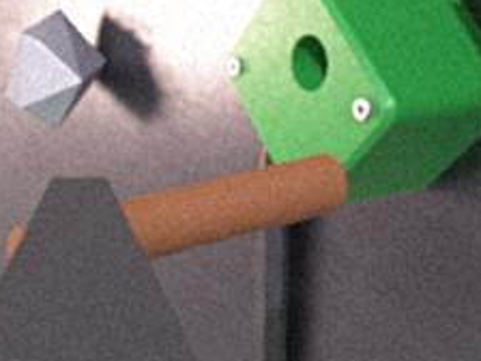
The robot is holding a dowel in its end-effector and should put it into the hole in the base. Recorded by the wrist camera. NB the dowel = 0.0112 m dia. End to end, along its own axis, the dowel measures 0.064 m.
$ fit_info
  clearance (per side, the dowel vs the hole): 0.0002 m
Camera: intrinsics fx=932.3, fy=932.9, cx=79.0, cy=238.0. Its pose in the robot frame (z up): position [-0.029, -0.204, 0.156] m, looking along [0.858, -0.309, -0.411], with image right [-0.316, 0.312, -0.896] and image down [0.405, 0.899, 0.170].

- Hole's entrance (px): x=308, y=63
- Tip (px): x=336, y=179
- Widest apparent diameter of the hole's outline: 58 px
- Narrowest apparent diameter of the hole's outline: 37 px
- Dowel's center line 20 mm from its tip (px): x=242, y=203
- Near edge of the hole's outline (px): x=327, y=58
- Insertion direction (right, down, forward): [0.90, -0.17, 0.41]
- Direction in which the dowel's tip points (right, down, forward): [0.93, -0.23, 0.29]
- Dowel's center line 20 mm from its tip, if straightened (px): x=248, y=195
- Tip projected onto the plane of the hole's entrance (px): x=364, y=174
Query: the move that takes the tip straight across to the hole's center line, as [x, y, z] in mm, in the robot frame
[1.0, -25.9, 0.0]
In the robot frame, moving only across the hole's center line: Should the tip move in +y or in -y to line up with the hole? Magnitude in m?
0.026 m -y
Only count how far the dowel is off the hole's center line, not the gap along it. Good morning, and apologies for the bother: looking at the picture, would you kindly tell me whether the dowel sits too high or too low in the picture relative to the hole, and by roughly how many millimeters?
Too low, by 23 mm
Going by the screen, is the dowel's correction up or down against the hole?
The correction is up on the screen.
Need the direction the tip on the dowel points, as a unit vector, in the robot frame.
[-0.14, -0.01, -0.99]
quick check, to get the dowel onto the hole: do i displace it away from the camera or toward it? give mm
away from the camera, 12 mm
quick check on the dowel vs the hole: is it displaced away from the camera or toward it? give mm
toward the camera, 12 mm
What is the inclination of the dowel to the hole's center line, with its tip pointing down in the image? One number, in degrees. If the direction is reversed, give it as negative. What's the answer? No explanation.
-4
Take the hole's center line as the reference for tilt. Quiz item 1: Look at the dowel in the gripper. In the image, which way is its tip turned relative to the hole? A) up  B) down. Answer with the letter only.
A
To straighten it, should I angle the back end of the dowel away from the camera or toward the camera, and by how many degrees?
Toward the camera, 7 degrees
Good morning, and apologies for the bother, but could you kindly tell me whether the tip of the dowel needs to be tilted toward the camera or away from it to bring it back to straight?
Away
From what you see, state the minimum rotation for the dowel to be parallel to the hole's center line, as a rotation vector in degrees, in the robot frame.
[1, -8, 0]
